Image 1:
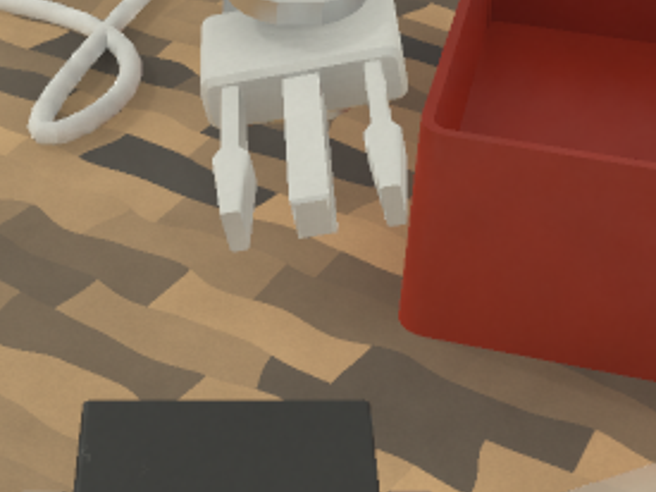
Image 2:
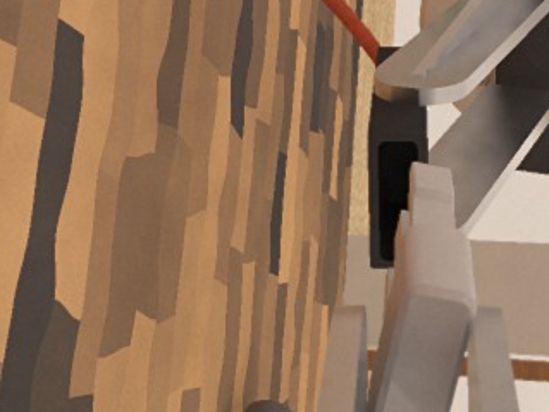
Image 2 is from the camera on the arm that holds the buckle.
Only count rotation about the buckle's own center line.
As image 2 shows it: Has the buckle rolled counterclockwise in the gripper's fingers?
no
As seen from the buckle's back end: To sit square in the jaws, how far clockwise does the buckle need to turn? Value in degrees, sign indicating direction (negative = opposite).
-12
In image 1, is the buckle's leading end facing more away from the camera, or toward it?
toward
